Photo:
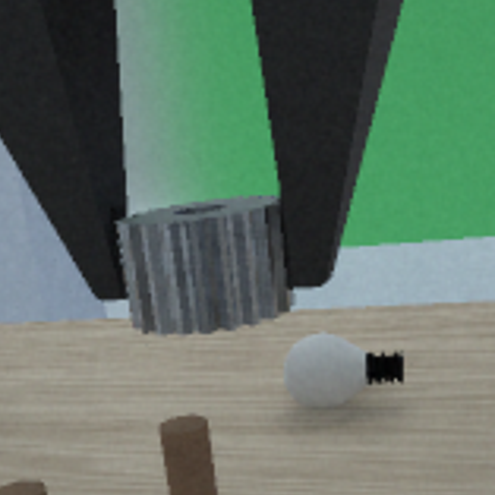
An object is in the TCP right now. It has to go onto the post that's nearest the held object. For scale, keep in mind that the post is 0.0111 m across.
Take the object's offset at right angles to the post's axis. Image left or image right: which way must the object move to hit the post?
Image left

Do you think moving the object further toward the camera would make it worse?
No
